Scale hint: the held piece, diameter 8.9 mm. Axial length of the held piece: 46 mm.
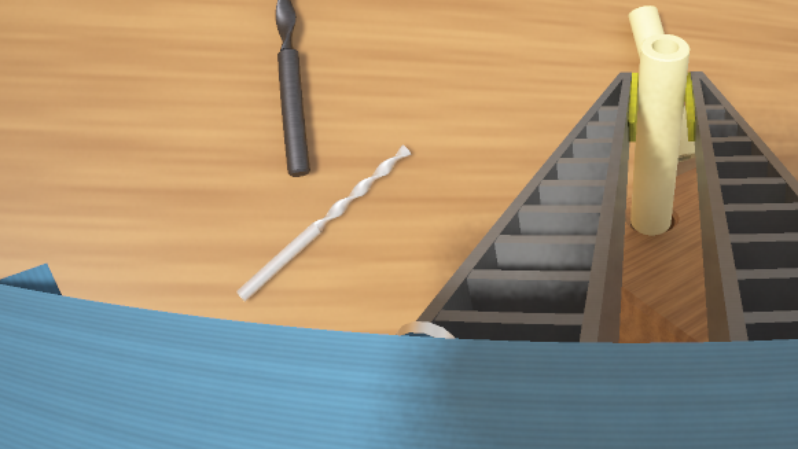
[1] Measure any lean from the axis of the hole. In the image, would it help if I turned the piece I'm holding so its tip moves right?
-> Yes

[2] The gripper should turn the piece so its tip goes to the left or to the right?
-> So the tip goes to the right.

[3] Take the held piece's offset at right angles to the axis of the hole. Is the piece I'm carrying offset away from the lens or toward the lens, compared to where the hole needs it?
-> It's offset toward the lens.

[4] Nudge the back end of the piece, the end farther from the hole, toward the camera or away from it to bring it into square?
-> Away from it

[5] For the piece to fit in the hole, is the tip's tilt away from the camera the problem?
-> Yes

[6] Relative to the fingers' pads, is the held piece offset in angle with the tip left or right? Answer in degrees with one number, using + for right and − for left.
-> -4
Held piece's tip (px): (650, 220)
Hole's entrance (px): (652, 218)
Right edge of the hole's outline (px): (675, 218)
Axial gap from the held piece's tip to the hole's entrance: 3.2 mm
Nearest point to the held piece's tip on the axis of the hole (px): (652, 207)
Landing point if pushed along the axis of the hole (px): (651, 232)
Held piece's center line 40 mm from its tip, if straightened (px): (647, 49)
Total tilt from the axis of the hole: 14°
